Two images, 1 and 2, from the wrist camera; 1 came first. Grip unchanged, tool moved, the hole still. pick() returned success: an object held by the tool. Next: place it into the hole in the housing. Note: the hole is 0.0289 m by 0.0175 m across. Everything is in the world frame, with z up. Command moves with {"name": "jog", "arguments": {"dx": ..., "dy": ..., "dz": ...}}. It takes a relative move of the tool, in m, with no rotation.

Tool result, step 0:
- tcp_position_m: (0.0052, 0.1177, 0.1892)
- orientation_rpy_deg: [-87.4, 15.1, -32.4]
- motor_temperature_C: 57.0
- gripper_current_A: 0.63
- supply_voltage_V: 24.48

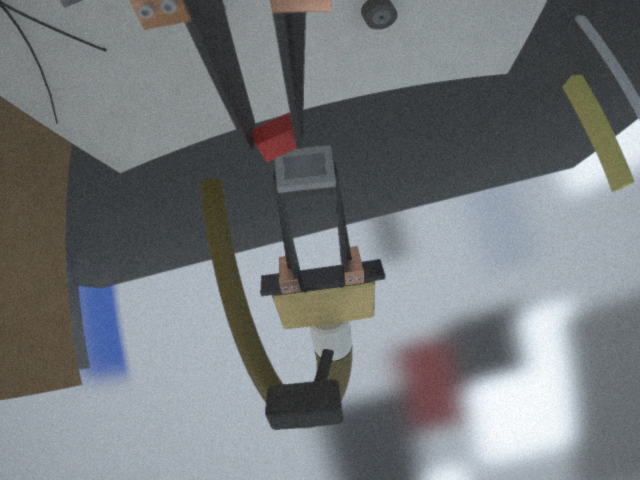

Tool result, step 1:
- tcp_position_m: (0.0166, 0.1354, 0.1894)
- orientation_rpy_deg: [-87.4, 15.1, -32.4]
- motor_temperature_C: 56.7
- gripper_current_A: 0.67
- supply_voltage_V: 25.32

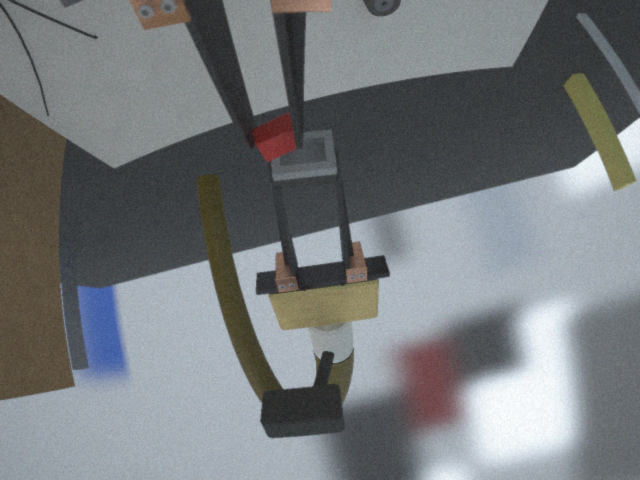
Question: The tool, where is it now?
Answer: (0.0166, 0.1354, 0.1894)
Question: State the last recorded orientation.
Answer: [-87.4, 15.1, -32.4]
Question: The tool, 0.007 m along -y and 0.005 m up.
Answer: {"name": "jog", "arguments": {"dx": 0.0000, "dy": -0.0070, "dz": 0.0050}}
